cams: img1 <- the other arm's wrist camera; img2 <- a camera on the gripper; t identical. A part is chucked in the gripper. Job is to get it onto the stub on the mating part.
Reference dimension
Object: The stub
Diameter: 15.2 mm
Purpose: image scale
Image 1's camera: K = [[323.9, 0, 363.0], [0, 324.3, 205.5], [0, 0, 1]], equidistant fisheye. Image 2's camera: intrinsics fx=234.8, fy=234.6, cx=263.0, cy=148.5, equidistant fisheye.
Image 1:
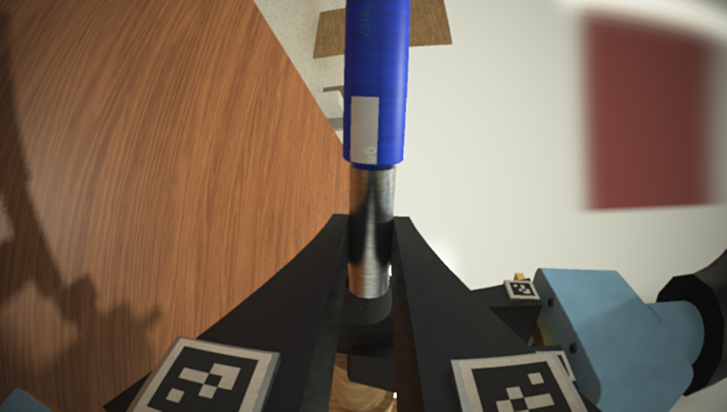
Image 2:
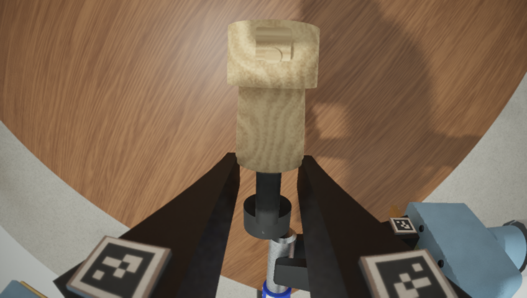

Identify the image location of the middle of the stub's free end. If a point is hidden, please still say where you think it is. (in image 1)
(368, 290)
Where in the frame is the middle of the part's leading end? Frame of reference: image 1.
(362, 280)
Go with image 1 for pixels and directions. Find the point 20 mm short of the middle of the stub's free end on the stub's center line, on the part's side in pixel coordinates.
(366, 328)
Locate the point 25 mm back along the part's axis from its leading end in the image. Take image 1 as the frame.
(361, 325)
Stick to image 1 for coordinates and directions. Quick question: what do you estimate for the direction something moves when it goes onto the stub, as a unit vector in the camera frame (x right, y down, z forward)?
[0.03, -0.94, -0.35]
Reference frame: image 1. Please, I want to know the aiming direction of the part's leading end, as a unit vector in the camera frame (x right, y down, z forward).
[0.03, -0.94, -0.35]
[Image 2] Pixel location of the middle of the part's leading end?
(266, 224)
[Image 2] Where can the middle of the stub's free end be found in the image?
(283, 231)
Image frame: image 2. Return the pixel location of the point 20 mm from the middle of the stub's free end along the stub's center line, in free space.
(285, 201)
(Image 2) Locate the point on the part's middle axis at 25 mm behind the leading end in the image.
(268, 185)
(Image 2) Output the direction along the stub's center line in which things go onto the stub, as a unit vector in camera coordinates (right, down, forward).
[-0.03, 0.94, 0.35]
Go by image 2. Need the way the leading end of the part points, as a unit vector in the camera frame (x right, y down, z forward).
[-0.03, 0.94, 0.35]
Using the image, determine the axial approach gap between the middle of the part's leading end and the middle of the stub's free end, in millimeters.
1.6
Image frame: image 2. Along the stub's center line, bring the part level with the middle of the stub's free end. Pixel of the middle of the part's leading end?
(266, 226)
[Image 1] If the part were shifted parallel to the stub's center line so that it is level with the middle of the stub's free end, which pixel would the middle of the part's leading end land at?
(362, 276)
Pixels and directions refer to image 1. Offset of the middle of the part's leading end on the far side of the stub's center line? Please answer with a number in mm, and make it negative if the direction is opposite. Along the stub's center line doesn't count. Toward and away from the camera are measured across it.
9.6
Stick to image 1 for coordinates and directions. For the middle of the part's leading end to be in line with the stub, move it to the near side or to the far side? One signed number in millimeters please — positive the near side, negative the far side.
9.6
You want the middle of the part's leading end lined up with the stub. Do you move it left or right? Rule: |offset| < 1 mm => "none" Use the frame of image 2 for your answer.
Right
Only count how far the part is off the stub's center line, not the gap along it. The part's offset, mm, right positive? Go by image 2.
-9.3 mm
